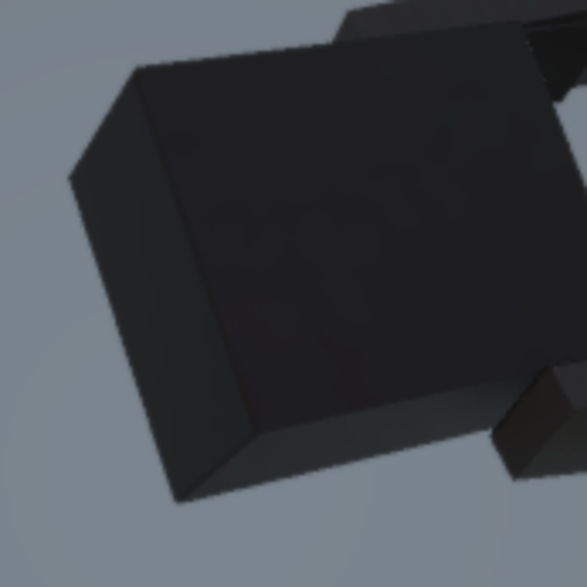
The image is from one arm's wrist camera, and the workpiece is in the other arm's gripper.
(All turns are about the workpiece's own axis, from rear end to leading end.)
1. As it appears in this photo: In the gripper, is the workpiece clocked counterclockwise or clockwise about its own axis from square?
Clockwise

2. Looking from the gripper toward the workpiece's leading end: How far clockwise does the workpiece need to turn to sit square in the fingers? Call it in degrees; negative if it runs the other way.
13.1

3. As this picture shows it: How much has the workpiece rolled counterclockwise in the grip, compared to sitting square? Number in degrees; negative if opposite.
-13.1
